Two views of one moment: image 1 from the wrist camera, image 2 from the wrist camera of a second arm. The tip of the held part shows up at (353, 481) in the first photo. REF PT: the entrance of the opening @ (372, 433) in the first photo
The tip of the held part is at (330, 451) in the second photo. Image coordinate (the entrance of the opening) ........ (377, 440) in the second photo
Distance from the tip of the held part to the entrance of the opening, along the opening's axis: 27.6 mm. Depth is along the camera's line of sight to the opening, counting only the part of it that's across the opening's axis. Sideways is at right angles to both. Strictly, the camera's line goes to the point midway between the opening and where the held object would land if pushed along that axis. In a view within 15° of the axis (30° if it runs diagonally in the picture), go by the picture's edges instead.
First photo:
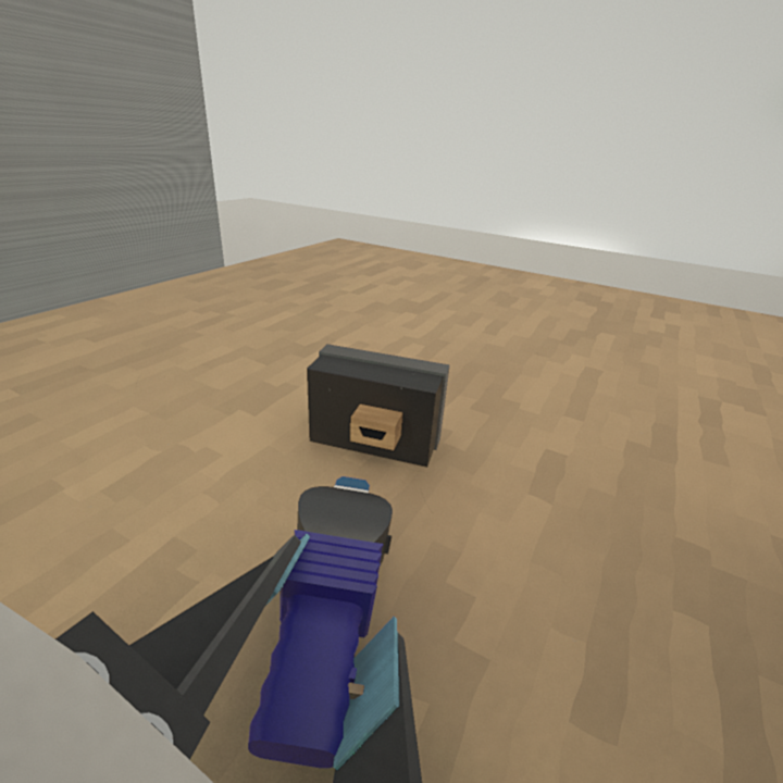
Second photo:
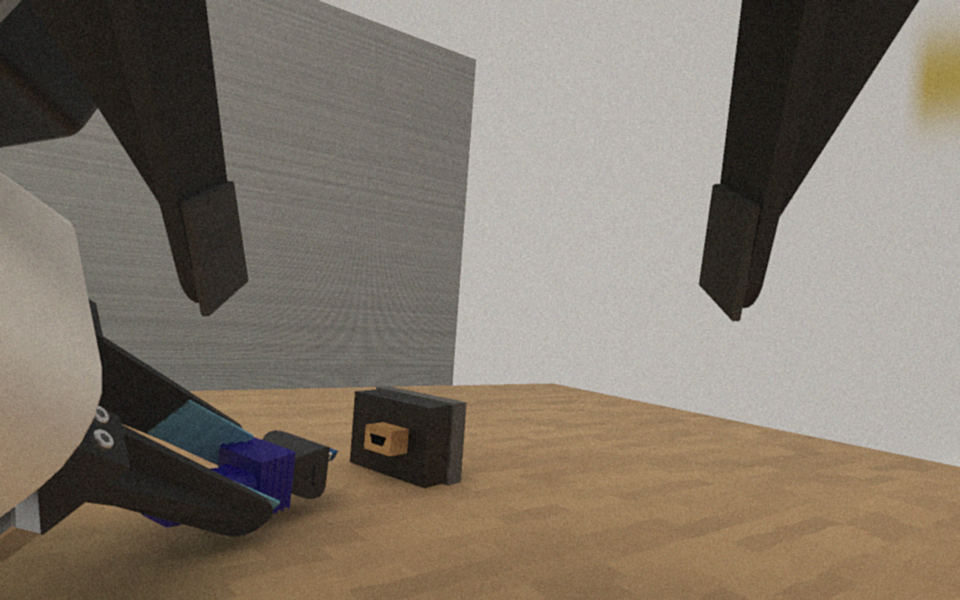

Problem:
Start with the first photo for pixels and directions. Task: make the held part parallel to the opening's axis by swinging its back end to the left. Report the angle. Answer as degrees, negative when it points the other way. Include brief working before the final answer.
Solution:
Tip at (353, 481)
50 mm back along its center line: (322, 622)
If it were straight, that would be at (283, 607)
The difference has a component of 40.8 px to the right
At about 4.07 px/mm, that's 40.8 / 4.07 = 10.0 mm
Its back end leans asin(10.0 / 50) = 12° that way, so its tip points to the left
Final answer: 12

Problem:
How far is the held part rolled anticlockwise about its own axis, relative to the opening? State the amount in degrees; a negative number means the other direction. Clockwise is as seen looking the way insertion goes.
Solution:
-5
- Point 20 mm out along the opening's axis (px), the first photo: (354, 464)
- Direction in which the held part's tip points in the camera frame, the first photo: [0.09, -0.53, 0.85]
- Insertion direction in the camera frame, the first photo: [0.28, -0.46, 0.85]
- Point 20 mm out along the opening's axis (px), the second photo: (341, 445)
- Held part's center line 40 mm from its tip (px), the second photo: (253, 476)
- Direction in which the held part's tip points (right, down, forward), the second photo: [0.48, -0.01, 0.88]
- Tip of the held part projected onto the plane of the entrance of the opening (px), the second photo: (380, 443)
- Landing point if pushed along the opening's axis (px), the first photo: (378, 437)

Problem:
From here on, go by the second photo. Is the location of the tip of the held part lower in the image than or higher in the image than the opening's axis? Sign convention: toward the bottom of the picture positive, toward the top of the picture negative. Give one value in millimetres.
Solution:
1.8

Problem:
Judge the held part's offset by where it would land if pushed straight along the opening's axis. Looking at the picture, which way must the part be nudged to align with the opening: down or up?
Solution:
Up
